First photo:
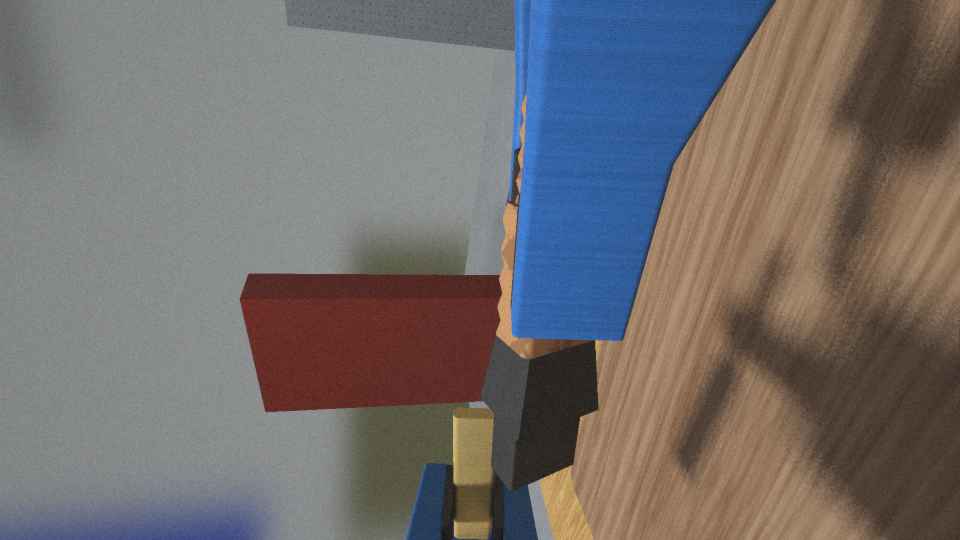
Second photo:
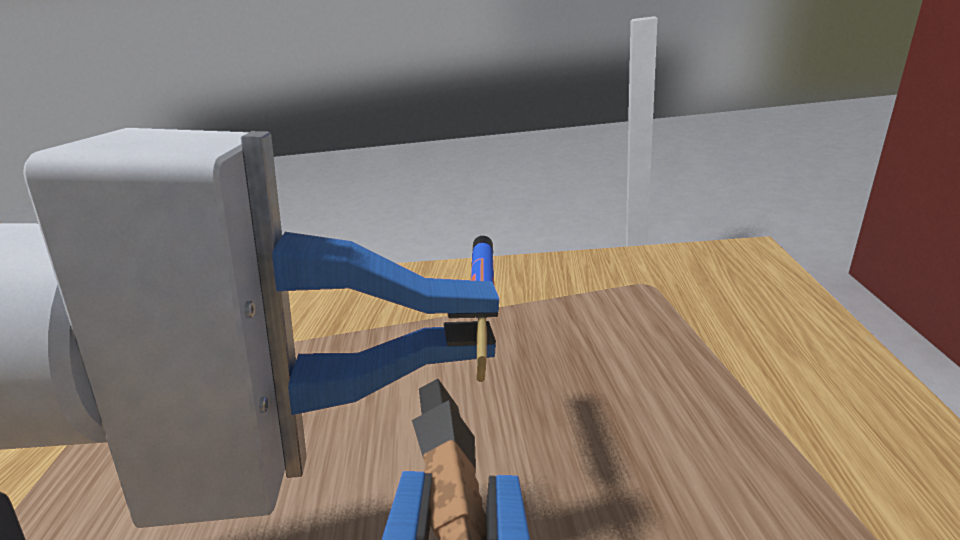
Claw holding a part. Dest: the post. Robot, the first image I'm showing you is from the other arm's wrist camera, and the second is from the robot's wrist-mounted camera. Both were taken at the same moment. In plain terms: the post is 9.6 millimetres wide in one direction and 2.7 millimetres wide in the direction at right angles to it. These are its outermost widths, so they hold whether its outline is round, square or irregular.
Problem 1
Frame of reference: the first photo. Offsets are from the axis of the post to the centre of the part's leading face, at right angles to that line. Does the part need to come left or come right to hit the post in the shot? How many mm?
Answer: Left, 12 mm
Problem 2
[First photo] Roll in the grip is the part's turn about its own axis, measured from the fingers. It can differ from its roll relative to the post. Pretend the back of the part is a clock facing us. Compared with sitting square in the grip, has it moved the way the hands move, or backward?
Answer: It has moved backward, 30°.
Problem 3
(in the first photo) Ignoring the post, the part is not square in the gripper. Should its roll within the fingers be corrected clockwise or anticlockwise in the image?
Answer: Clockwise
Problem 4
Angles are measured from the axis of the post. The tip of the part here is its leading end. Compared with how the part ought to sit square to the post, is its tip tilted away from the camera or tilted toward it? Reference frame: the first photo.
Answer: Toward it
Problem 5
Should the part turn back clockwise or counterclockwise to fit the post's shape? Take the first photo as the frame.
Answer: clockwise
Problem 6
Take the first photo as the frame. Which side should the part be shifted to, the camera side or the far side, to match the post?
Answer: The far side, 12 mm.
